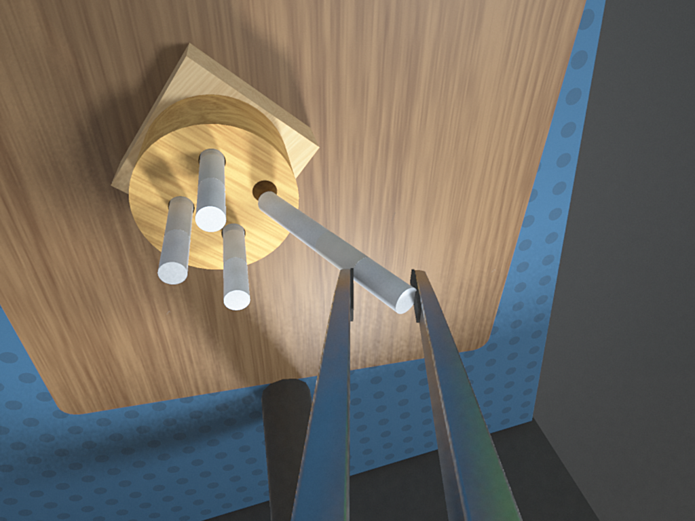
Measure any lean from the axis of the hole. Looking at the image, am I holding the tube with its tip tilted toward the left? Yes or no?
Yes
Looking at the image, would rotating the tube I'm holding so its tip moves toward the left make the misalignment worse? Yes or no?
Yes
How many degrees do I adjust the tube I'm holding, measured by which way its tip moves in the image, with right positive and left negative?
26°
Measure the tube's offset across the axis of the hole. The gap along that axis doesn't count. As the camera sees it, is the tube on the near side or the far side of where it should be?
the far side
